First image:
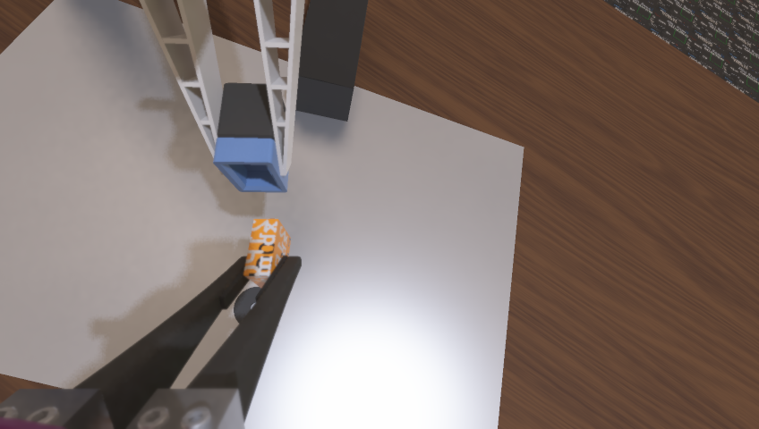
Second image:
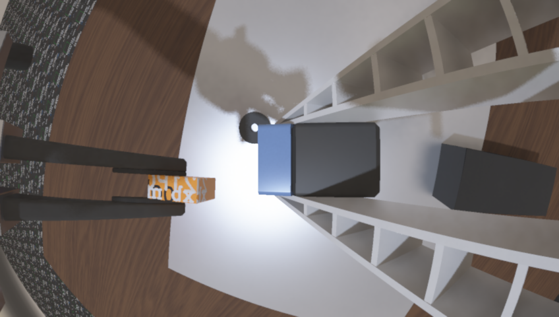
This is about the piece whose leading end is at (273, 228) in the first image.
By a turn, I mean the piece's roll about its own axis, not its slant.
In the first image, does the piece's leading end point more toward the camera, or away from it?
away

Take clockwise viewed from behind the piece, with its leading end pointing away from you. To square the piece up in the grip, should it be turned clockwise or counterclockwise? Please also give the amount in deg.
0°

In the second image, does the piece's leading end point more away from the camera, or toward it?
toward

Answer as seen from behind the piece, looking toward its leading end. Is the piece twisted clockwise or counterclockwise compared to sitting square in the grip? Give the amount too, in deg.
0°
